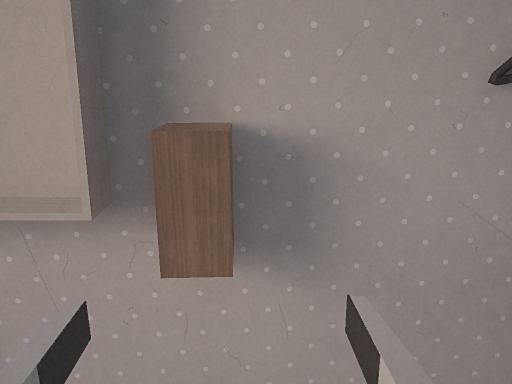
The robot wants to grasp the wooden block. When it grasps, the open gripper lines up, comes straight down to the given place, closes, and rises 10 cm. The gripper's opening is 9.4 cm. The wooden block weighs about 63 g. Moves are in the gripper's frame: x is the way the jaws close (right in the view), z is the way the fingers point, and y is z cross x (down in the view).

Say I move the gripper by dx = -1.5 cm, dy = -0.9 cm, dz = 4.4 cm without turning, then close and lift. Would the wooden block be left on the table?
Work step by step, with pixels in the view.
Open fingertips: [88, 249] and [290, 245]
Their height above the table: 4.7 cm
Way in: clear.
Between the pads: nothing. They close 0.5 cm short of it.
Answer: Yes

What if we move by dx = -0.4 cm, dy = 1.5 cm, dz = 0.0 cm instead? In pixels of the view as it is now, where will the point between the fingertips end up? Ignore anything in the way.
[208, 352]

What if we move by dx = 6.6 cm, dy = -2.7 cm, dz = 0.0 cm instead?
[402, 244]

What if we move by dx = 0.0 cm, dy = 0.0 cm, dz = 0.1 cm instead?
[218, 315]

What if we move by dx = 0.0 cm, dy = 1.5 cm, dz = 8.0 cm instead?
[227, 260]
